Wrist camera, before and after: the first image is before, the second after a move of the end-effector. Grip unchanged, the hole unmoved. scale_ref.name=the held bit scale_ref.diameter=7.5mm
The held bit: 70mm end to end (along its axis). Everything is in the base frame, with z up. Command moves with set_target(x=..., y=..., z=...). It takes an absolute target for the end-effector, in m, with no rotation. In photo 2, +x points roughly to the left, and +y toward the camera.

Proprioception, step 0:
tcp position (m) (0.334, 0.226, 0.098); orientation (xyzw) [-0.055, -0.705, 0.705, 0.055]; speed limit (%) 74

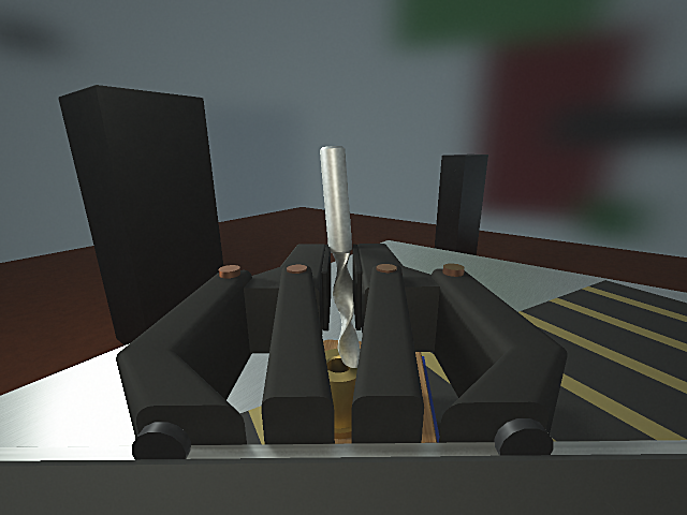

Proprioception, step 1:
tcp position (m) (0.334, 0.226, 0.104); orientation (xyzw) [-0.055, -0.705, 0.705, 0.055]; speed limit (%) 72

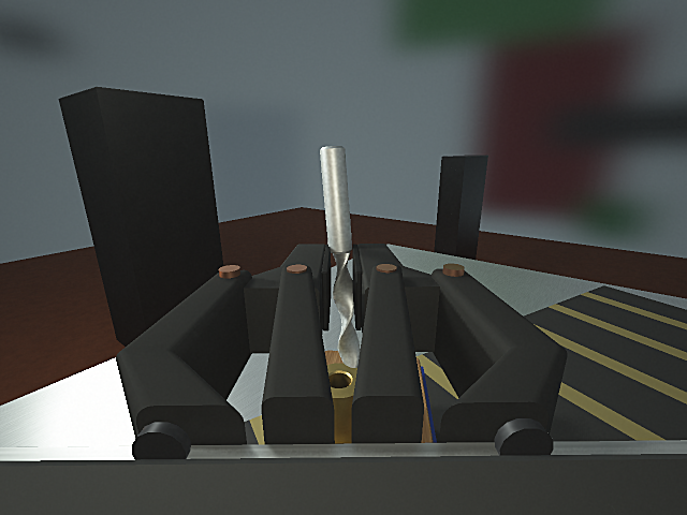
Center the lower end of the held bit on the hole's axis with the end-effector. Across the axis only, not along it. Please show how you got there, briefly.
Now at (0.334, 0.226, 0.104)
Move by (0.004, -0.002, 0.000)
x: 0.334 + 0.004 = 0.338
y: 0.226 - 0.002 = 0.224
z: 0.104 + 0.000 = 0.104
=> set_target(x=0.338, y=0.224, z=0.104)
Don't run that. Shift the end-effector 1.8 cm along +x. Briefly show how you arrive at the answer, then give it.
Now at (0.334, 0.226, 0.104)
Move by (0.018, 0.000, 0.000)
x: 0.334 + 0.018 = 0.352
y: 0.226 + 0.000 = 0.226
z: 0.104 + 0.000 = 0.104
=> set_target(x=0.352, y=0.226, z=0.104)
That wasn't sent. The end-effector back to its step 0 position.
set_target(x=0.334, y=0.226, z=0.098)
